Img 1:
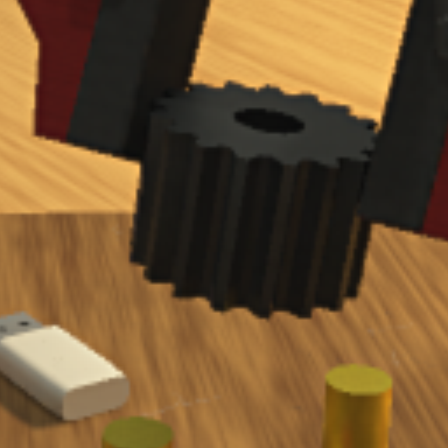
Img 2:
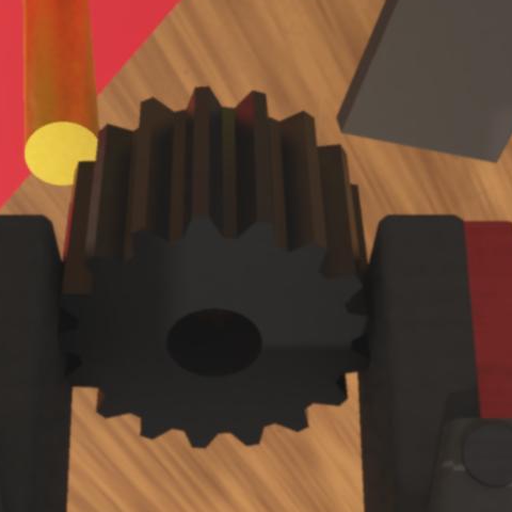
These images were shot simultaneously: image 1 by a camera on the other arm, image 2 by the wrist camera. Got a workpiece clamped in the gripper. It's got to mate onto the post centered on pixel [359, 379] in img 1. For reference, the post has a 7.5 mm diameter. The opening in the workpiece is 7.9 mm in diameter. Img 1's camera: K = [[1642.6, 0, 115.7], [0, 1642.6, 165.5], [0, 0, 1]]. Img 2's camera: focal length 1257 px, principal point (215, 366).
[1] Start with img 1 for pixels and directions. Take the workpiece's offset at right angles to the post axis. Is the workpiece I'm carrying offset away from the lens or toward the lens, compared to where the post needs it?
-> It's offset away from the lens.
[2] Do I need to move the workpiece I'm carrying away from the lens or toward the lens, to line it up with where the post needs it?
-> I need to move it toward the lens.
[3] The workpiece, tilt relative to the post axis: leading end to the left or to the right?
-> left
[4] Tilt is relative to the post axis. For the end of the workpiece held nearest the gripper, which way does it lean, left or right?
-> right
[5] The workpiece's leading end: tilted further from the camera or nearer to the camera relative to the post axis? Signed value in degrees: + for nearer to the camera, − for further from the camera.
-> -1
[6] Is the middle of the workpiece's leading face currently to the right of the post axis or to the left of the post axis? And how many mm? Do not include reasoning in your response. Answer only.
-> left, 13 mm
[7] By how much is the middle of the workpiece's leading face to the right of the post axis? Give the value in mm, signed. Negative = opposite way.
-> -13
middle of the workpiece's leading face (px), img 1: (244, 266)
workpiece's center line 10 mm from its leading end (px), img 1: (258, 184)
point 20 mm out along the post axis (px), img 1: (370, 213)
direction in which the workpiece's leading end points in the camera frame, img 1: [-0.12, 0.93, 0.35]
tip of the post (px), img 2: (63, 154)
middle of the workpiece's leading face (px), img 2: (214, 209)
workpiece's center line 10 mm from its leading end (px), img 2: (214, 282)
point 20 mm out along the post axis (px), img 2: (69, 288)
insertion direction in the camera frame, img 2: [-0.11, -0.70, 0.70]
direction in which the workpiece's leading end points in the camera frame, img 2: [0.00, -0.71, 0.70]
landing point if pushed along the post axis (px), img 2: (200, 134)
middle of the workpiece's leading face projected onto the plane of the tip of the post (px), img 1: (240, 363)
